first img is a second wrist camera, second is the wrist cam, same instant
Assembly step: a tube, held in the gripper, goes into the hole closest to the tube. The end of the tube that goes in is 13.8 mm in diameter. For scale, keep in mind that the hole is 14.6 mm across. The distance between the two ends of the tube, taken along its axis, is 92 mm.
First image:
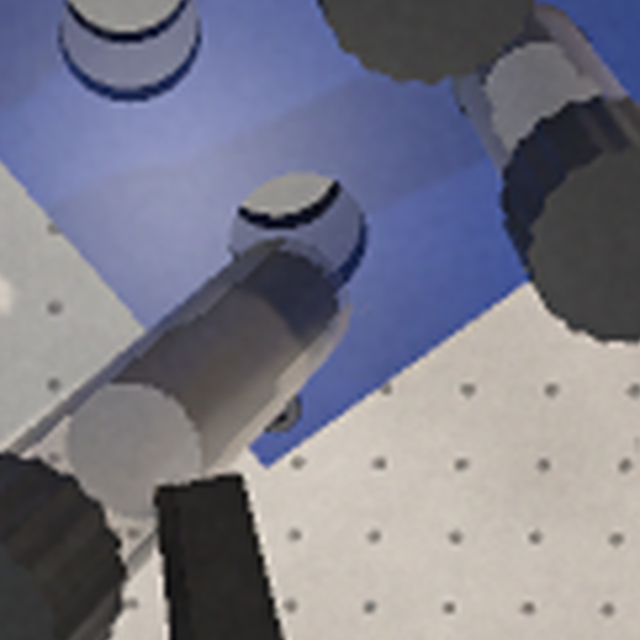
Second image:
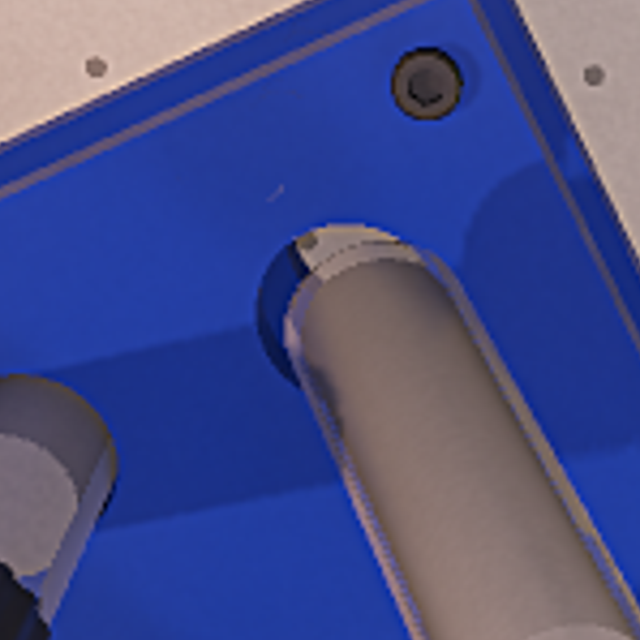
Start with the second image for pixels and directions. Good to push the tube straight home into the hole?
No. Tilt the tube's rear end 20° left and 6° to the near side, pivoting on its tip. Move the tube 1.8 mm left and 3.4 mm to the far side. Then slide it straight in.
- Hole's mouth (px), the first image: [298, 238]
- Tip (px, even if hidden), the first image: [287, 302]
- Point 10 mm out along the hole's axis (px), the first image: [307, 273]
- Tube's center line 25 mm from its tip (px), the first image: [219, 367]
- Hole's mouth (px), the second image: [349, 315]
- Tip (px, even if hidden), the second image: [373, 318]
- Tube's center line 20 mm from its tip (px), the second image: [439, 452]
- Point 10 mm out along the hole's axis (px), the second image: [338, 355]
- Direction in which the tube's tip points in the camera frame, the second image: [-0.31, -0.54, 0.78]
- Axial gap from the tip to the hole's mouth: 9.6 mm
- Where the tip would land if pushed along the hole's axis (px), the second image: [382, 281]
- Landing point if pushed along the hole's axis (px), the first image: [279, 268]

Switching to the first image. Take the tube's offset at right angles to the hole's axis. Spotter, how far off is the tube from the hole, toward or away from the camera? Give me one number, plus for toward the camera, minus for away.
-2.8 mm

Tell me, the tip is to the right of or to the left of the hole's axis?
Left

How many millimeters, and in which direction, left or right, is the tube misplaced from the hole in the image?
2.7 mm, left

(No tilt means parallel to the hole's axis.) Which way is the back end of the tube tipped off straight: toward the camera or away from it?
The back end is tipped toward the camera.

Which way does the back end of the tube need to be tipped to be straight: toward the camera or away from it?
The back end needs to be tipped away from the camera.
